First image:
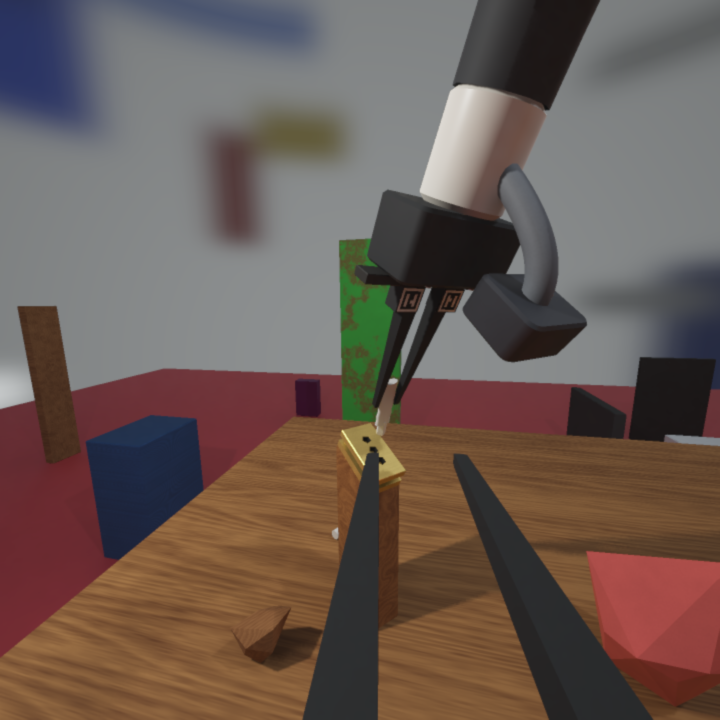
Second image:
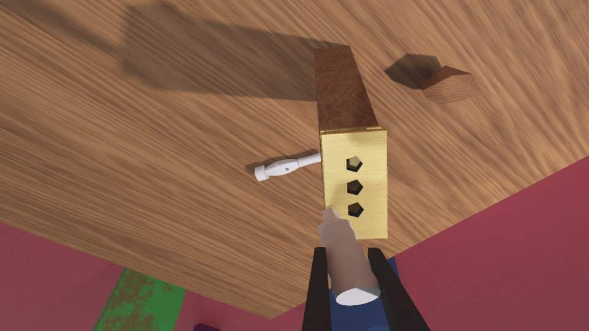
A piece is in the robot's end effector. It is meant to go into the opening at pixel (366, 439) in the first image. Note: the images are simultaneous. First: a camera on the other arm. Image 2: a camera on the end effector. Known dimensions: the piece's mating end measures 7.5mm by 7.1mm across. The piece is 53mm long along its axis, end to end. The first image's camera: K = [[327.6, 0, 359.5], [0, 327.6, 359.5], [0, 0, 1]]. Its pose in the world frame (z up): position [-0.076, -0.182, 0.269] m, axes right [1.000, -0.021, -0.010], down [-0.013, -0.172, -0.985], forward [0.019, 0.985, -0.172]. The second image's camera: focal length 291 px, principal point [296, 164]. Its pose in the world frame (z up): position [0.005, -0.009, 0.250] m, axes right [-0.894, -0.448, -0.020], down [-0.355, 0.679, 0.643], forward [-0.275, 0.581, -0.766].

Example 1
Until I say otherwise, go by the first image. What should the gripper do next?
Tilt the piece's rear end 7 degrees right, pivoting on its tip. Roll it 6 degrees clockwise, as seen from its rear end. Shift the piece 9 mm left and 9 mm toward the camera. Then guide it straight in.
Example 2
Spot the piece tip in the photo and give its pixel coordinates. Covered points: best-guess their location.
[380, 432]
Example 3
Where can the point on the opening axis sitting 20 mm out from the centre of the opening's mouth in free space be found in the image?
[372, 422]
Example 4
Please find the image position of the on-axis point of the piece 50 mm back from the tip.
[389, 385]
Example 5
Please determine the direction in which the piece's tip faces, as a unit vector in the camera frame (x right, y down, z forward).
[-0.11, 0.84, 0.53]
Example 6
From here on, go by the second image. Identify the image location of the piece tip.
[329, 213]
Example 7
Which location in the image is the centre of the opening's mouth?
[355, 210]
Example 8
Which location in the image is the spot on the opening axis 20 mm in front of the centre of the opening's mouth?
[361, 228]
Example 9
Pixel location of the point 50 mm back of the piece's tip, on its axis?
[355, 288]
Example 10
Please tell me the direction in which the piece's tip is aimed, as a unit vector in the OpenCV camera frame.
[-0.05, -0.29, 0.95]
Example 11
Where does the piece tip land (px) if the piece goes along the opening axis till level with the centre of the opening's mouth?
[329, 210]
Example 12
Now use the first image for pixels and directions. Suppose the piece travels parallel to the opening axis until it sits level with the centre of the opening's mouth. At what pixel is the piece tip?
[378, 436]
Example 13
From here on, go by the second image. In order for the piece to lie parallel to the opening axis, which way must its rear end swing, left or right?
Left
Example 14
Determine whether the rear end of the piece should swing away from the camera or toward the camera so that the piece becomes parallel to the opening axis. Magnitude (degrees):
Toward, 5 degrees
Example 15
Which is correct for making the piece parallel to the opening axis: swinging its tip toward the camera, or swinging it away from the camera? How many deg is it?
Away, 5 degrees
